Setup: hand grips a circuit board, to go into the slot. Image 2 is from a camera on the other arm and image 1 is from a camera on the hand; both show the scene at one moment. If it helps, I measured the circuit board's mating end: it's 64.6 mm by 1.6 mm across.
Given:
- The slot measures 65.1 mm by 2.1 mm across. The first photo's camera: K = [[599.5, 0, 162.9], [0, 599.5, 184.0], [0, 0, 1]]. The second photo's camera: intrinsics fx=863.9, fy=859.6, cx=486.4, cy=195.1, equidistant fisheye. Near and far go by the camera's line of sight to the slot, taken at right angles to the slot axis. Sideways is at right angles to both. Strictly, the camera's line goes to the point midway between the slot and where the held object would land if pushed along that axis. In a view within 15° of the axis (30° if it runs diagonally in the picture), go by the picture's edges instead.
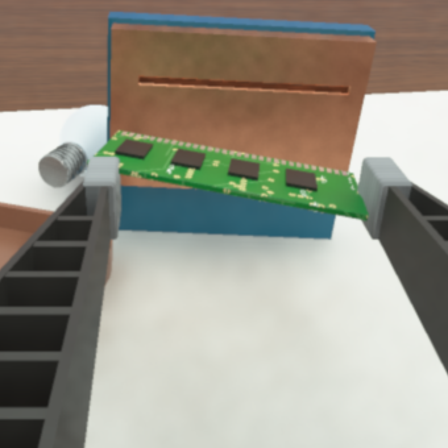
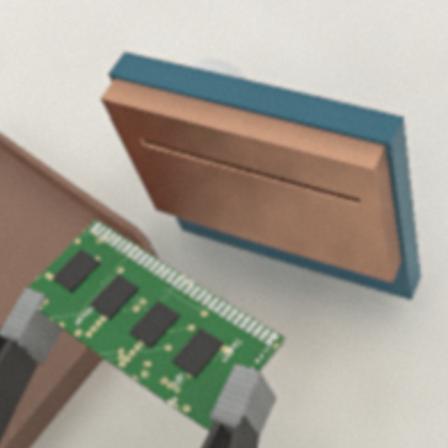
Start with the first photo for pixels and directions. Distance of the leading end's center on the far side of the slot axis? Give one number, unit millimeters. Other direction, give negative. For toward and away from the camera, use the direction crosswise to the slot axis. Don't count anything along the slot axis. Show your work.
The first photo: leading end at (232, 153), slot at (244, 85)
The second photo: leading end at (184, 276), slot at (244, 170)
Let g be the gap along the axis, d the offset away from the first photo's camera, and s the offset to the right in the first photo
s ≈ -8.9 mm
In the first photo it looks 16.1 mm out along the axis: 0.34 g + 0.94 d + 0.07 s = 16.1
In the second photo it looks 31.3 mm out along the axis: 0.88 g + 0.3 d - 0.37 s = 31.3
Solving: g = 29.4 mm, d = 7.2 mm
Final answer: 7.2

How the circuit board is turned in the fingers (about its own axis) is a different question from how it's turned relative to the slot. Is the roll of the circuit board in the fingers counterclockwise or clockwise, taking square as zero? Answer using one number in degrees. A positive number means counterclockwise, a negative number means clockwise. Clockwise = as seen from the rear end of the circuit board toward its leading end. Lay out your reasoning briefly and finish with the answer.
Across its leading end, its midline runs from (122, 133) to (348, 174)
Square in the fingers, that would run from (122, 147) to (351, 159)
So it's rolled about 8° clockwise
Final answer: -8

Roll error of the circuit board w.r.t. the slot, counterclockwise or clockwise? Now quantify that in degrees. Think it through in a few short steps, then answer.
Across its leading end, its midline runs from (122, 133) to (348, 174)
Matched to the slot, that would run from (122, 141) to (349, 166)
So it's rolled about 4° clockwise
Final answer: clockwise, 4°

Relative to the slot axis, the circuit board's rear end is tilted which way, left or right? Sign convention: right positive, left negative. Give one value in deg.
-7

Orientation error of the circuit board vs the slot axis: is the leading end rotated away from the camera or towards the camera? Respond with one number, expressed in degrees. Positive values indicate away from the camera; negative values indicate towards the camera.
11

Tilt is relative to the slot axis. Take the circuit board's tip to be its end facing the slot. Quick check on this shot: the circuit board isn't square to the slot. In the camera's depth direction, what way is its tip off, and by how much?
Away from the camera, 11°
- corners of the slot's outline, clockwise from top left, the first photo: (141, 77), (347, 87), (345, 93), (141, 83)
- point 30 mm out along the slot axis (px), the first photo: (257, 121)
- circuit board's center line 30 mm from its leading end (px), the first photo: (223, 190)
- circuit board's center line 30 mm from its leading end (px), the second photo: (107, 360)
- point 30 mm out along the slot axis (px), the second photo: (190, 264)
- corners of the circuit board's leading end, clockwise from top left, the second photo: (99, 220), (281, 334), (281, 338), (100, 224)
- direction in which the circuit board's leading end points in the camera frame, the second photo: [0.47, -0.63, 0.62]
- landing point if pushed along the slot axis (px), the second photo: (234, 187)
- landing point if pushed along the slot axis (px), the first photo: (223, 114)

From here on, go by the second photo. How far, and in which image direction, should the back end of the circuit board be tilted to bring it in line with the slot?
13° to the right

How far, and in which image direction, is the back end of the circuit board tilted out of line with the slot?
13° to the left
